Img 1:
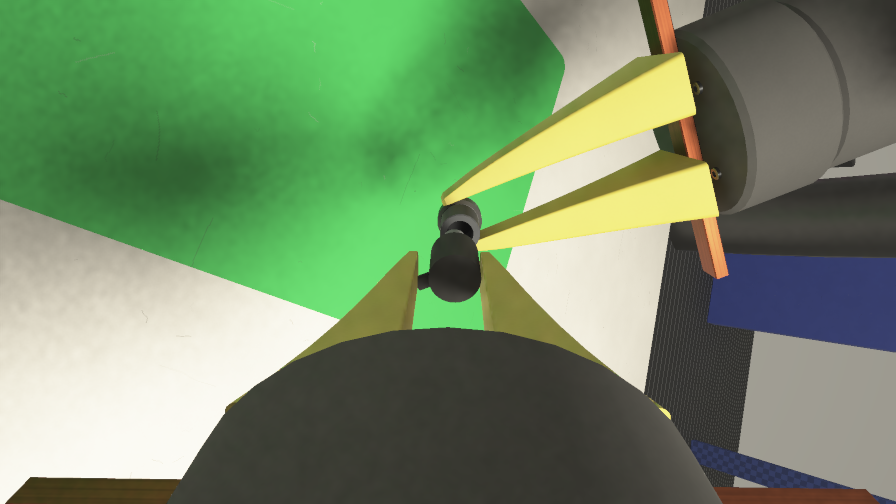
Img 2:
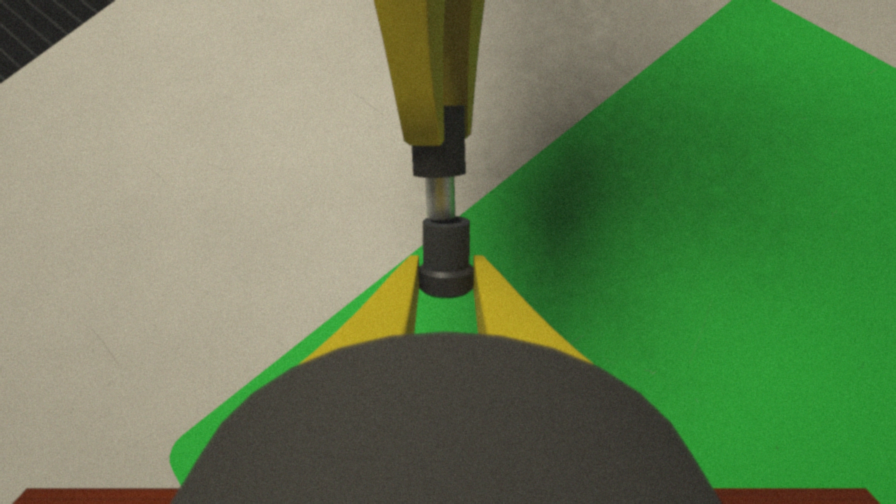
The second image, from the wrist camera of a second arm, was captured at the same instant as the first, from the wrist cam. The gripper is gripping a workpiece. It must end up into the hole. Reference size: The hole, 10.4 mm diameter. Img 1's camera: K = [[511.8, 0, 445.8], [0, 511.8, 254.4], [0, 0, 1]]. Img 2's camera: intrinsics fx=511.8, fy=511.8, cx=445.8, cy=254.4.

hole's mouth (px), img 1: (460, 233)
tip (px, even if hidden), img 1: (454, 240)
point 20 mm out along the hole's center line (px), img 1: (460, 251)
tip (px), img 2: (441, 217)
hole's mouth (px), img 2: (446, 220)
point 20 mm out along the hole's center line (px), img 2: (446, 157)
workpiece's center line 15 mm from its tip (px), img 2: (439, 171)
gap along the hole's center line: 0.3 mm
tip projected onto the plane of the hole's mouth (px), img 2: (441, 218)
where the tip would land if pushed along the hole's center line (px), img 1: (454, 240)
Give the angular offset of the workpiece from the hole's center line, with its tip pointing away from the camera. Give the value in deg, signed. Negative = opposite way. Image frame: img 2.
0
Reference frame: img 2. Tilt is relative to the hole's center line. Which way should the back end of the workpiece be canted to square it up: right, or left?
It should be canted right.
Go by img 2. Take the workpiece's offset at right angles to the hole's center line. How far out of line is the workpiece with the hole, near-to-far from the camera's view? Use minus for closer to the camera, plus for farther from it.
+3.0 mm
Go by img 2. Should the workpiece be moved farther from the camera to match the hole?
No
